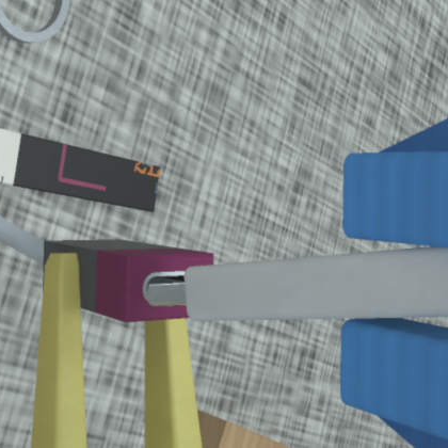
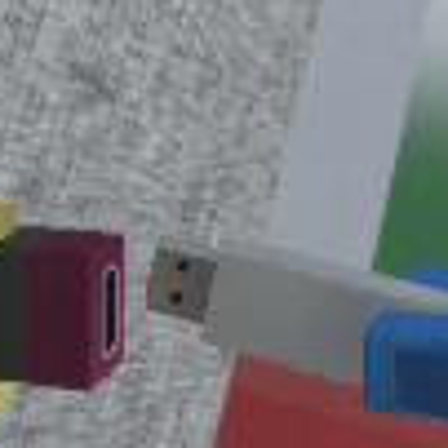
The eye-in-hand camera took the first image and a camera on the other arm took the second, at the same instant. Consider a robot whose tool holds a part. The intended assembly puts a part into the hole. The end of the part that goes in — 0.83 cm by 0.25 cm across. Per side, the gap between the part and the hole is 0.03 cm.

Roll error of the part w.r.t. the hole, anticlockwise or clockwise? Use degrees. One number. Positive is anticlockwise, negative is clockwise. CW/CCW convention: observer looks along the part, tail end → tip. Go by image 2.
-2

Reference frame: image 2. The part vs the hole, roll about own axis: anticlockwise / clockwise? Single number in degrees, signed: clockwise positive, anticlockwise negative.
2

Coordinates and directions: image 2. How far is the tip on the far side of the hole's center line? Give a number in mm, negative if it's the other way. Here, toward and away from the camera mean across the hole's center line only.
-1.7

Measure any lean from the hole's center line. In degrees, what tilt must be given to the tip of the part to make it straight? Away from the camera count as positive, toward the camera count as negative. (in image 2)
+14°

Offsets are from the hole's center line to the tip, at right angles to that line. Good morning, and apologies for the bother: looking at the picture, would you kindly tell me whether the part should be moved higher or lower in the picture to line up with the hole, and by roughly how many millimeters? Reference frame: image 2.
Lower, by 4.5 mm

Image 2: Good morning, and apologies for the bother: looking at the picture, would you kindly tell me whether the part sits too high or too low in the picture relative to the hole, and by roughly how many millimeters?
Too high, by 4.5 mm

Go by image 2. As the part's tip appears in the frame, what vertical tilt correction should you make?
Tip tilted down

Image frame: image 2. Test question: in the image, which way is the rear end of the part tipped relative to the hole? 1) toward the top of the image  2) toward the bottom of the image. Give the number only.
2

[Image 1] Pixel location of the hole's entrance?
(172, 287)

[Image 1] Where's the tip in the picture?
(167, 295)

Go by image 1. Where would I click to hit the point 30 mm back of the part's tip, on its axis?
(404, 283)

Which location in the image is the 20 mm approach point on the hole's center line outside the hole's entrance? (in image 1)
(283, 311)

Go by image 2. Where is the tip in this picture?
(152, 271)

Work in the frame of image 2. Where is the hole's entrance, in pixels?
(109, 310)

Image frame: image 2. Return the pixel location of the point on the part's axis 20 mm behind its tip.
(331, 318)

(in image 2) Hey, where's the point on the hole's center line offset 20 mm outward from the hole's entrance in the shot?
(283, 328)

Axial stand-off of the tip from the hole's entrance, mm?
5.1 mm

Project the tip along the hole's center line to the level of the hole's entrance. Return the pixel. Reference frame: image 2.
(109, 267)

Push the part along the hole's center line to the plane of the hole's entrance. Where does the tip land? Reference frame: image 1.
(143, 289)
